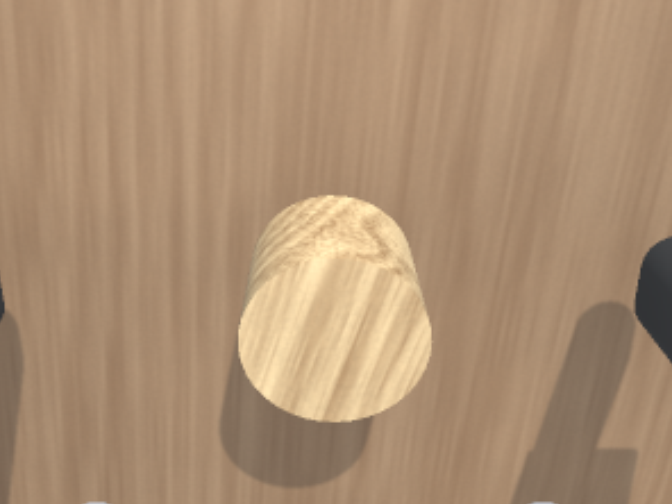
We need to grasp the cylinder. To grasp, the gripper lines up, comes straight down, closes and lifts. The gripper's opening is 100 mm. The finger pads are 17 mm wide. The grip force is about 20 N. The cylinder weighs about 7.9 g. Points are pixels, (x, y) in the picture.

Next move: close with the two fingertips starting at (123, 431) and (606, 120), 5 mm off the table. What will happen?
It's held firmly, and lifts cleanly.
